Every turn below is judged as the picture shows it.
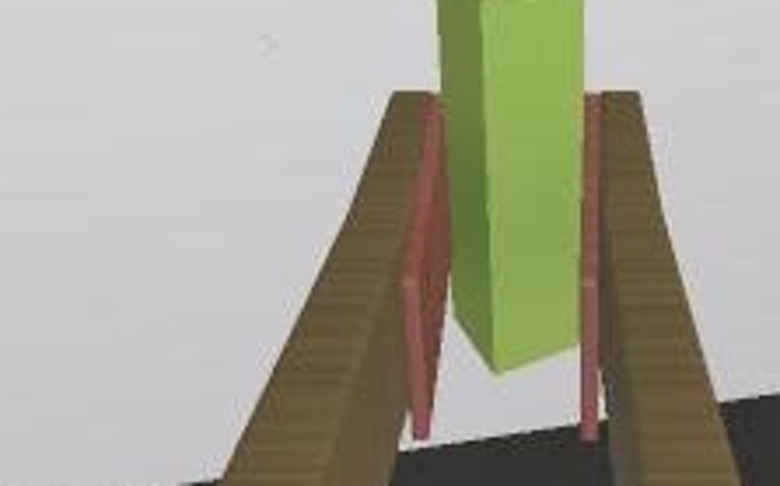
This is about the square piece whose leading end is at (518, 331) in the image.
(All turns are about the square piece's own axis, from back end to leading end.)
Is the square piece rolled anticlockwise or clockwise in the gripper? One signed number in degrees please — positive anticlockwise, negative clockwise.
29
